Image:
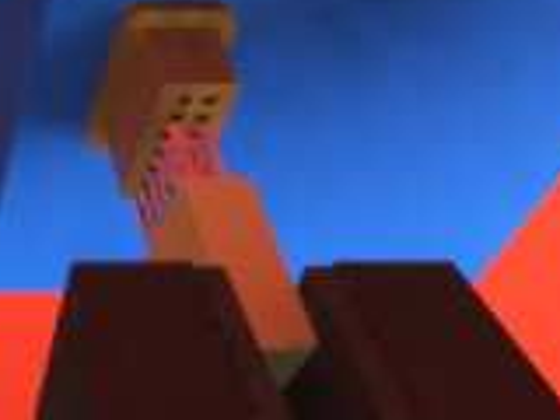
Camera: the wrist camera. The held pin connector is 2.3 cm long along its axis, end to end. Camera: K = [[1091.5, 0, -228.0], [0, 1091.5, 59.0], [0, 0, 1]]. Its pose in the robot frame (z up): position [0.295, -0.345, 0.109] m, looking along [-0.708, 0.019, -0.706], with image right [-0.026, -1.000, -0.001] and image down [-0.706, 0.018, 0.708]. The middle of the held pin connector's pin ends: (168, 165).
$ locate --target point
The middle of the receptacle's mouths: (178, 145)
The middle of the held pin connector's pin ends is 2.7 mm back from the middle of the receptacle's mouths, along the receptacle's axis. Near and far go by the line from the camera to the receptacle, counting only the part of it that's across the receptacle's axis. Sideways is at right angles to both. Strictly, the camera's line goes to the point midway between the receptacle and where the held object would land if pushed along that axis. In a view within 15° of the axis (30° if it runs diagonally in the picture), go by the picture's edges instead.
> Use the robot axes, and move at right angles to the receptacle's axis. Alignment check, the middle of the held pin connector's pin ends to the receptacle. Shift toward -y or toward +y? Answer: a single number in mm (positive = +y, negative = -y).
-2
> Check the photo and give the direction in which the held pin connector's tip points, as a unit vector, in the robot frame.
[0.05, 0.03, -1.00]
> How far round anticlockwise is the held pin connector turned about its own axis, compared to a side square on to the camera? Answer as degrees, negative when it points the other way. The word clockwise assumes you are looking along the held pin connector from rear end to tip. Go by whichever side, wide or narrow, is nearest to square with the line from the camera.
-25.4
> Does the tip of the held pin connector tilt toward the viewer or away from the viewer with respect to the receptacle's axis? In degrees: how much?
toward, 3.5 degrees
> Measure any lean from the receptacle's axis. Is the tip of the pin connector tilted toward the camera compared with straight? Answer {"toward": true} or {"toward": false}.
{"toward": true}
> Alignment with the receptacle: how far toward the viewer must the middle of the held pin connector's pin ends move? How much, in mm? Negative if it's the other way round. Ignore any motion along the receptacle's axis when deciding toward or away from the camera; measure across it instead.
-1
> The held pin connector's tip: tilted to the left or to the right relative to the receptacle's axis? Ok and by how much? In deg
left, 0.6 degrees
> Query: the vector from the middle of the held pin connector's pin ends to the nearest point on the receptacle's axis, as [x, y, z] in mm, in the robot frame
[-0.1, -1.7, 0.0]
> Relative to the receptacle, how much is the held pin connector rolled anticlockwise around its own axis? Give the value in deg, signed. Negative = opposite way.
0.4
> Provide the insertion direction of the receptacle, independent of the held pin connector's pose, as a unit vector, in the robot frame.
[0.00, 0.00, -1.00]
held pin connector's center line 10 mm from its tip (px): (198, 254)
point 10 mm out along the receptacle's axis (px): (206, 227)
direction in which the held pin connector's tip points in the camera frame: [-0.03, -0.74, 0.67]
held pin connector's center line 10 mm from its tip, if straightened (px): (196, 251)
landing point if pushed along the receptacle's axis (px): (161, 144)
